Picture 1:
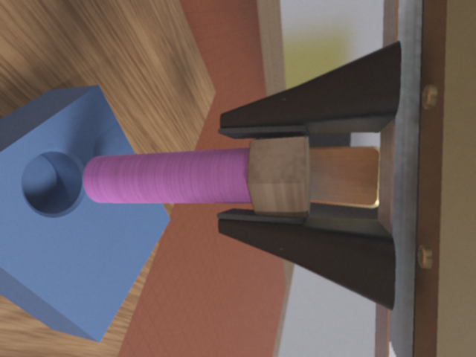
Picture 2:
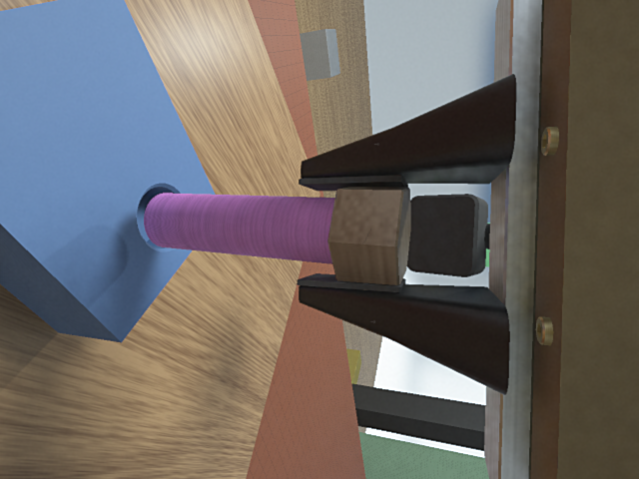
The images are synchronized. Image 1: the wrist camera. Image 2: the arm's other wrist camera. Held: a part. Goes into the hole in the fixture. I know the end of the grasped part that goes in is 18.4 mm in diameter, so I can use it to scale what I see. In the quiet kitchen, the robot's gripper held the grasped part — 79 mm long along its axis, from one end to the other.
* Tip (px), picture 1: (102, 179)
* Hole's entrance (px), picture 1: (57, 182)
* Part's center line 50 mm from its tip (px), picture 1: (221, 176)
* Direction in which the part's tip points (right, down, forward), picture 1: [-0.95, 0.02, 0.30]
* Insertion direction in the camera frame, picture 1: [-0.94, -0.02, 0.33]
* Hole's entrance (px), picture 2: (165, 217)
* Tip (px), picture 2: (166, 220)
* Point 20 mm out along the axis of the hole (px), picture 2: (210, 217)
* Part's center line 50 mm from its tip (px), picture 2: (301, 228)
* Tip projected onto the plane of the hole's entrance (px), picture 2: (142, 220)
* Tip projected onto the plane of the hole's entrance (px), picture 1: (81, 178)
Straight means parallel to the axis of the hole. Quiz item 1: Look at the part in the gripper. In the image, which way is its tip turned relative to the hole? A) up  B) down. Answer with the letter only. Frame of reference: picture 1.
B
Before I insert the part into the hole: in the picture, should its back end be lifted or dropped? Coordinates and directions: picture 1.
Dropped
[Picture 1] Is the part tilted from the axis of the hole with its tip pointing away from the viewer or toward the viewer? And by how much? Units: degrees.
Toward, 2.1°
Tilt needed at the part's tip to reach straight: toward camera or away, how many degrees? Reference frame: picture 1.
Away, 2.1°
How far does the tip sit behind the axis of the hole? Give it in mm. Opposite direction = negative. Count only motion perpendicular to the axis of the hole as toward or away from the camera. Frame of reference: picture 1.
10.3
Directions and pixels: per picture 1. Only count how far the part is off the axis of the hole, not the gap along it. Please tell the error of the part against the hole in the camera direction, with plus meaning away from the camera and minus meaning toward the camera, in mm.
+10.3 mm
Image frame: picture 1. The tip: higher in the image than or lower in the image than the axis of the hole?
Higher
